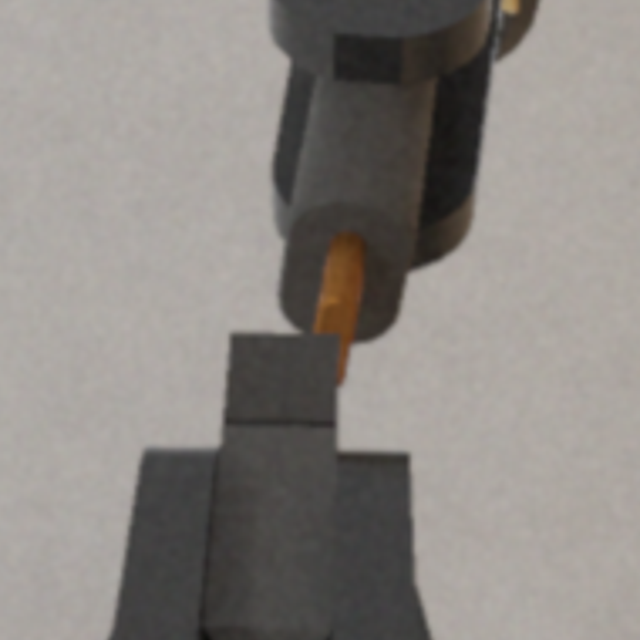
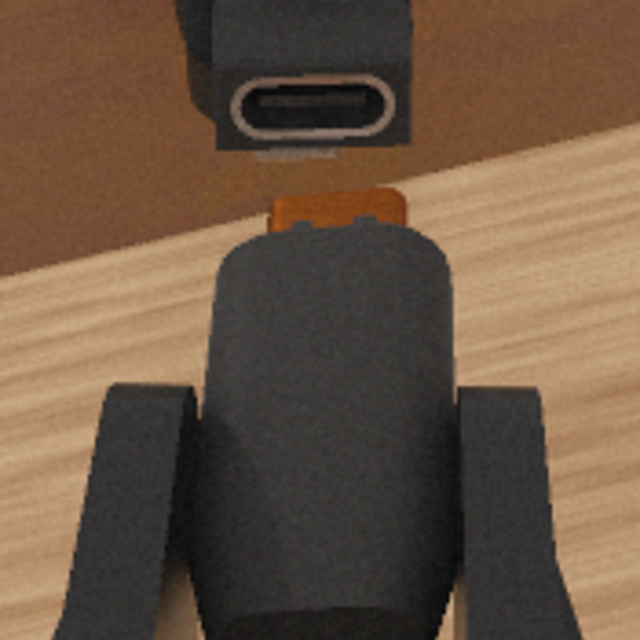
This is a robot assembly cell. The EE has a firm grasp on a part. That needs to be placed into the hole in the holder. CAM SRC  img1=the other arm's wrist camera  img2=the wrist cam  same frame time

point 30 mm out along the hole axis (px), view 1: [300, 132]

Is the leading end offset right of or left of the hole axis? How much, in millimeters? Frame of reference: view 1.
2.7 mm right

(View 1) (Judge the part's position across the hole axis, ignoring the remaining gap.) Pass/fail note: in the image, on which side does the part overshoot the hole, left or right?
Right
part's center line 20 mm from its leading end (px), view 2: [327, 441]
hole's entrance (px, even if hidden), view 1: [285, 406]
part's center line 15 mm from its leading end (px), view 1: [355, 200]
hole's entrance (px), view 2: [312, 106]
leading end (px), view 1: [331, 347]
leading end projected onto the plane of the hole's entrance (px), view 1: [329, 422]
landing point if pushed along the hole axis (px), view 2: [333, 143]

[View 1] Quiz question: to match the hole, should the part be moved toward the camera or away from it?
Toward it

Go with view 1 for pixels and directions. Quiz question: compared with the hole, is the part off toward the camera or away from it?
Away from it

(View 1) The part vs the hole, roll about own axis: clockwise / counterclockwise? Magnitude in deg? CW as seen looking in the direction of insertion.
7° counterclockwise

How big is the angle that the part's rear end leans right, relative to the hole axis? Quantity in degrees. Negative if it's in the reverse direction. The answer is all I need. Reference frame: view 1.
5

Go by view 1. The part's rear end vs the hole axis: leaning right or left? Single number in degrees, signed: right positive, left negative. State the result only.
5
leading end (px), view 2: [337, 205]

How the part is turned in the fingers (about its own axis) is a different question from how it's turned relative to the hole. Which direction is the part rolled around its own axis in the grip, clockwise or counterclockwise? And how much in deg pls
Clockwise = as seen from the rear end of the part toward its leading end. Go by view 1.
7° counterclockwise

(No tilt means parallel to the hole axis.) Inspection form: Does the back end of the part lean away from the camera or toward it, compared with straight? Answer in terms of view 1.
The back end leans 4° toward the camera.
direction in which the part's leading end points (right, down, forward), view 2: [0.03, -0.65, 0.76]
